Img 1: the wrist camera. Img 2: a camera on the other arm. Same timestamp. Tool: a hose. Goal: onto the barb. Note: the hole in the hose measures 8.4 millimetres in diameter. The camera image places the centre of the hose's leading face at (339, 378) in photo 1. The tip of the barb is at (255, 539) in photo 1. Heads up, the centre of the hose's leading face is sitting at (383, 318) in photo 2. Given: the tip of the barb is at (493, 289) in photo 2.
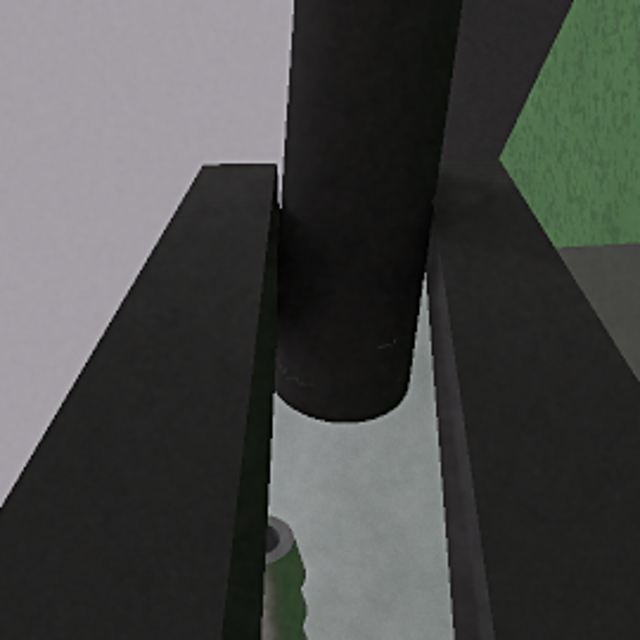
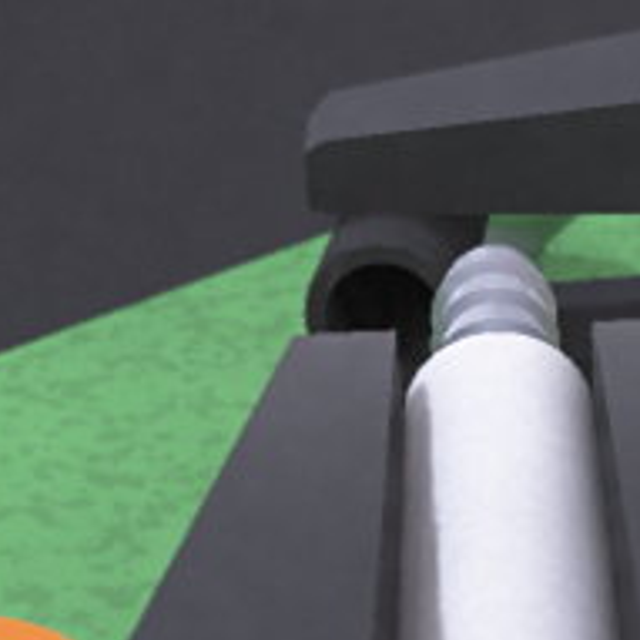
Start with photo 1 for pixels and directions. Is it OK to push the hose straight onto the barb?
Not yet. Tilt the hose's back end 5° to the left and 5° away from the viewer, pivoting on its leading end. Move the hose 7.4 mm to the left and 7.5 mm toward the viewer. Then push it straight on.
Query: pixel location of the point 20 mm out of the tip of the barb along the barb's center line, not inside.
(243, 334)
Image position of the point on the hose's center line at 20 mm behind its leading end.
(360, 174)
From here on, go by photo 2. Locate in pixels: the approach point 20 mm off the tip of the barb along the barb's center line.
(487, 170)
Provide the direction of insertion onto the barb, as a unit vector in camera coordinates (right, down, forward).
[-0.01, 0.51, -0.86]
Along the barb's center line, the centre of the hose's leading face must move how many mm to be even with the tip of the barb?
10.3 mm
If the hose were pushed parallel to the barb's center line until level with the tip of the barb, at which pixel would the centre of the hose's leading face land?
(379, 387)
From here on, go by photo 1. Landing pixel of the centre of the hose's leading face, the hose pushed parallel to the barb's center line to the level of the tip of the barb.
(341, 476)
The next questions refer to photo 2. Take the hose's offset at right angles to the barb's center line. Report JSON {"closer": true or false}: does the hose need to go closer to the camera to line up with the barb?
{"closer": true}
